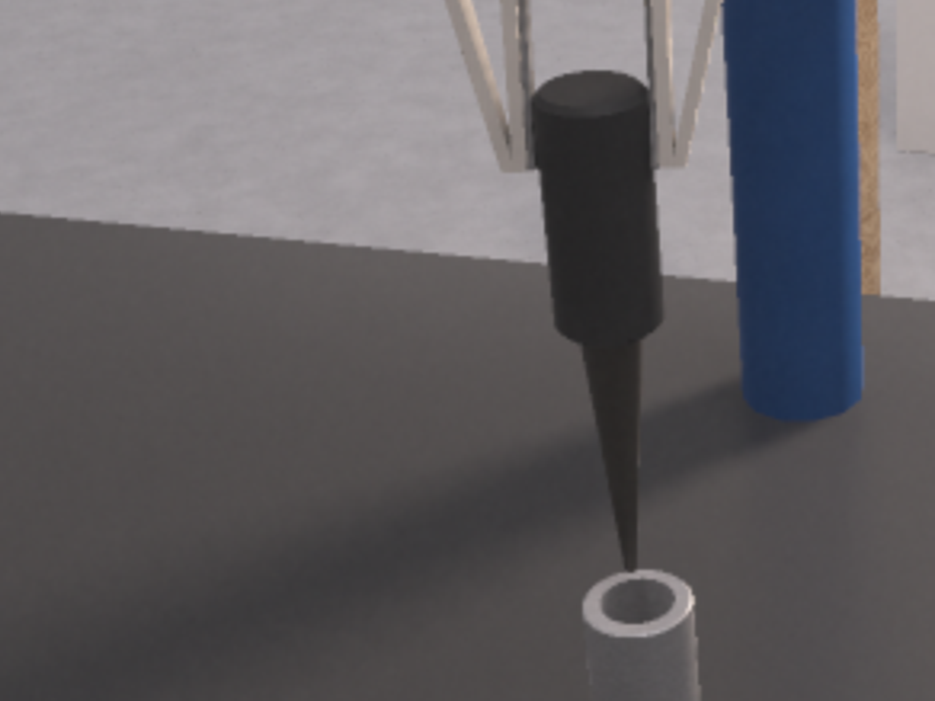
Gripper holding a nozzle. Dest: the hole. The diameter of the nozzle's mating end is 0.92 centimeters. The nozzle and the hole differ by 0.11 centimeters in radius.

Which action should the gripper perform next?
It's lined up and straight, so push it straight in.
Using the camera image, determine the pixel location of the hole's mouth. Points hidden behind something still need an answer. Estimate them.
(637, 600)
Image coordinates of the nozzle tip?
(630, 569)
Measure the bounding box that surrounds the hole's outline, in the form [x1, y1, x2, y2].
[600, 578, 675, 624]
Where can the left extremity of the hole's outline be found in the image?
(599, 605)
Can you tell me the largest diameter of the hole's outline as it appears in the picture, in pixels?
76 px
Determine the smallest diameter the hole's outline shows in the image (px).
45 px
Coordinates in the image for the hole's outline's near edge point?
(639, 623)
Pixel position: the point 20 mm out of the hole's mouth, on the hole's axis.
(628, 490)
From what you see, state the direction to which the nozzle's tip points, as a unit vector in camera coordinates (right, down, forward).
[0.01, 0.89, 0.45]
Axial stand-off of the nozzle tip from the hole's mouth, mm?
6 mm
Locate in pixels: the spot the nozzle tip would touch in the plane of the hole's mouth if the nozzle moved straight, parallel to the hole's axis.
(633, 600)
